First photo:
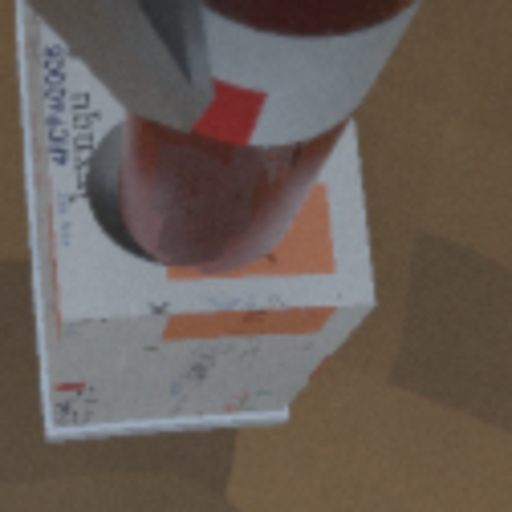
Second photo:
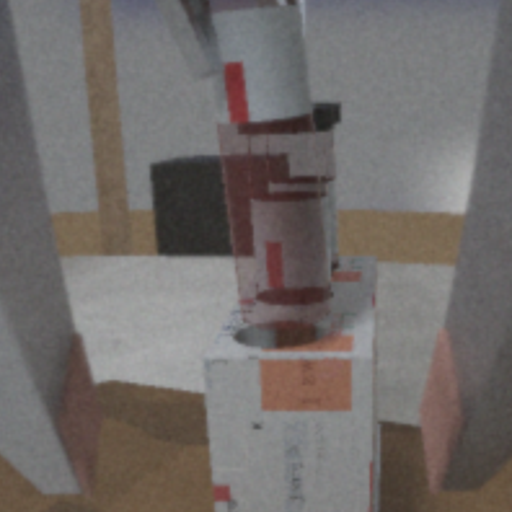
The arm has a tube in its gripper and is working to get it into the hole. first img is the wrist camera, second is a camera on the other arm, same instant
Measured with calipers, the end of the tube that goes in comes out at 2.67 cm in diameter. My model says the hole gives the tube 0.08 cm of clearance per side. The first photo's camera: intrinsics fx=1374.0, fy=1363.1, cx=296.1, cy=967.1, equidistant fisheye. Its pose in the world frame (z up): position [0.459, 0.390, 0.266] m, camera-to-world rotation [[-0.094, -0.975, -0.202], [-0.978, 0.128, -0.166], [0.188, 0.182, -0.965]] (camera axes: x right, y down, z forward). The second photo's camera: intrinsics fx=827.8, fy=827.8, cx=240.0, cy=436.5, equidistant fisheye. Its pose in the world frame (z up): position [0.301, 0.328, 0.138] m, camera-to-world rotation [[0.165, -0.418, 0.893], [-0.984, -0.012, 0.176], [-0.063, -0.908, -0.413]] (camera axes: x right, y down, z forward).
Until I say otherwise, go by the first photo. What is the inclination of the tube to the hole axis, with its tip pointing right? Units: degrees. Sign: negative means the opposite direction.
1

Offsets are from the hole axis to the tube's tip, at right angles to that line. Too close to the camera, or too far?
Too close.

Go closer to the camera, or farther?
Farther.

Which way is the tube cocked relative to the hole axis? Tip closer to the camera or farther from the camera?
Farther

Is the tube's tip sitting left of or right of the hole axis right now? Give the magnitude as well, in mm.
Right, 5 mm

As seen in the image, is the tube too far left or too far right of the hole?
Too far right

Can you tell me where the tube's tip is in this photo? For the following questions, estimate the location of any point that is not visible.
[207, 192]

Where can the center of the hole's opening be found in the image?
[178, 184]

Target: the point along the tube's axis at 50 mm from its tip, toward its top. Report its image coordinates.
[246, 70]

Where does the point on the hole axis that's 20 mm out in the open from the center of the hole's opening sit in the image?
[193, 133]

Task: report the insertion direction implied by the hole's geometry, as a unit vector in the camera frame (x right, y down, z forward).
[-0.19, -0.18, 0.97]

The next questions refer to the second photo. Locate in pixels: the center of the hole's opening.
[278, 334]

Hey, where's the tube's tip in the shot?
[286, 315]

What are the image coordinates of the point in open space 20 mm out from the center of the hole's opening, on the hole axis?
[275, 270]

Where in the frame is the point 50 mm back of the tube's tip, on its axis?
[268, 149]

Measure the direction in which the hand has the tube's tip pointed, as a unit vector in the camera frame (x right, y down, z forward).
[0.12, 0.88, 0.47]

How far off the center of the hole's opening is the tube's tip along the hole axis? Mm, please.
7 mm

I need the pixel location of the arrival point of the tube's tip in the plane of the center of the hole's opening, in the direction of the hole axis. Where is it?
[287, 338]

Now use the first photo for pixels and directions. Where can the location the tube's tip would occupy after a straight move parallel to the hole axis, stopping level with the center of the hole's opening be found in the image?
[201, 209]

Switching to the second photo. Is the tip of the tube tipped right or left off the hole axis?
Right

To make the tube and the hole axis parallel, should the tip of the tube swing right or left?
Left
